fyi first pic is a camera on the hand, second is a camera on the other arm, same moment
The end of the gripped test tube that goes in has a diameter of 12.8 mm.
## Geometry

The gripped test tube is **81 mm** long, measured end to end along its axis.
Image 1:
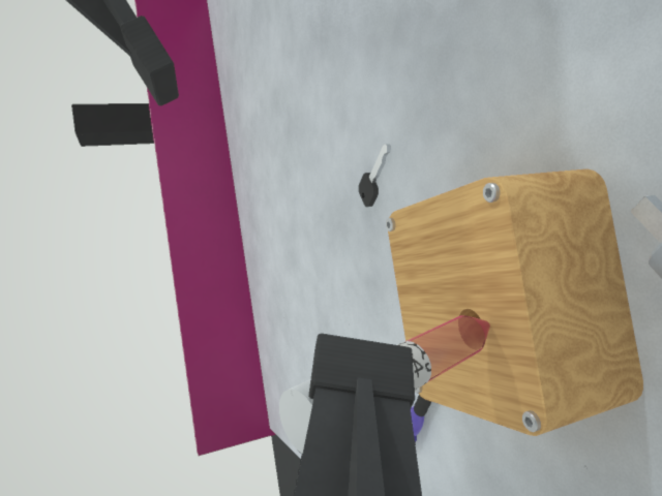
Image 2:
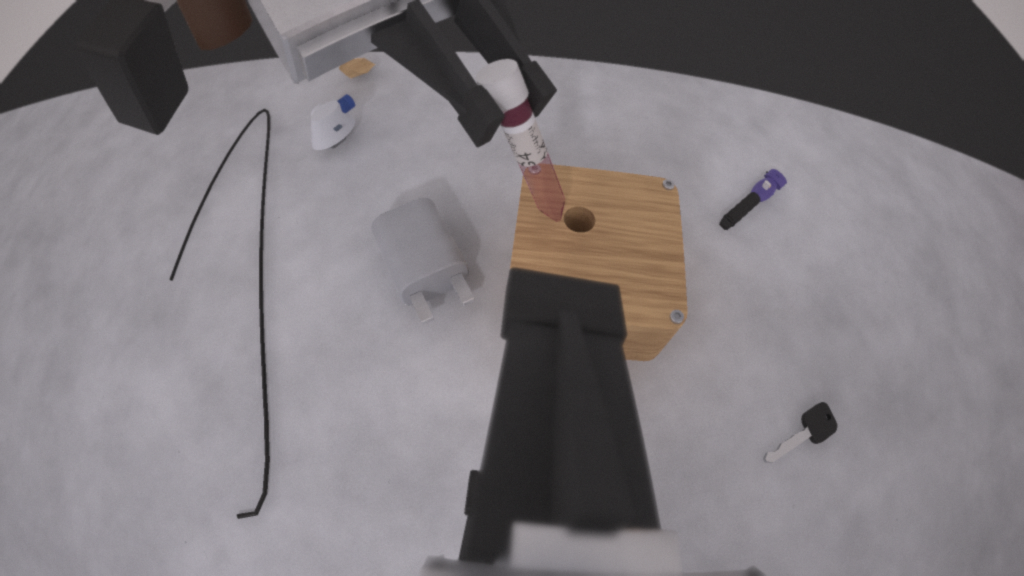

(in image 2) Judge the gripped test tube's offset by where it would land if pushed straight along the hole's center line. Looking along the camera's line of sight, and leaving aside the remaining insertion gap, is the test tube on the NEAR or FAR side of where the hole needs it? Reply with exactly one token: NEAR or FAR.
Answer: NEAR

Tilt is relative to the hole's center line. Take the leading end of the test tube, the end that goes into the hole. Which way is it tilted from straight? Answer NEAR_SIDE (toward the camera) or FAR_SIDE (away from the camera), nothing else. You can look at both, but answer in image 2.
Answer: NEAR_SIDE

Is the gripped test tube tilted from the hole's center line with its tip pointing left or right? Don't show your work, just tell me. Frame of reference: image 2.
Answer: Right

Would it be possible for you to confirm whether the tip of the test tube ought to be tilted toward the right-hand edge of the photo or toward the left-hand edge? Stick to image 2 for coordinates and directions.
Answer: It ought to be tilted toward the left-hand edge.

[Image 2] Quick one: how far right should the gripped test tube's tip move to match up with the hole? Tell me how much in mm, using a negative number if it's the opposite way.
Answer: 9.9

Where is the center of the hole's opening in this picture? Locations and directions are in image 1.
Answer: (471, 329)

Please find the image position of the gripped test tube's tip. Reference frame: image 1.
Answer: (485, 325)

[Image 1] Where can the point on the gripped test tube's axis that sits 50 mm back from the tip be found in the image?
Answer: (389, 375)

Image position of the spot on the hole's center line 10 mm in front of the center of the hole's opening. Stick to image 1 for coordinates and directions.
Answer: (447, 334)

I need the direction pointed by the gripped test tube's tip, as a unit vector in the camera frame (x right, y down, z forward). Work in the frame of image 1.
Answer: [0.73, -0.16, 0.67]

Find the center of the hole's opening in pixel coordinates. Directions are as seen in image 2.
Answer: (579, 219)

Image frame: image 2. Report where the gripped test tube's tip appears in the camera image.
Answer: (557, 219)

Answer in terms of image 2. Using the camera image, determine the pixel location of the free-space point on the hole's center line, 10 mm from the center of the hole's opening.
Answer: (582, 206)

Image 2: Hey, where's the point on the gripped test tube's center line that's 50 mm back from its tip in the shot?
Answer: (524, 136)

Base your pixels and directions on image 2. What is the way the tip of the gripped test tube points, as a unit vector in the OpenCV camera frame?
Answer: [0.33, 0.54, 0.77]

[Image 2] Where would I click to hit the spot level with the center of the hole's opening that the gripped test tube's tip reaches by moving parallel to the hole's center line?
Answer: (557, 220)

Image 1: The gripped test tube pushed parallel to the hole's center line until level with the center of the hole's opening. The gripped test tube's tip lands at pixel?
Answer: (488, 324)

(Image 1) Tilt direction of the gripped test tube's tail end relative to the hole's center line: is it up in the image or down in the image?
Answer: Down

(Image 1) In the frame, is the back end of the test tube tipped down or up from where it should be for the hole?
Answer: down
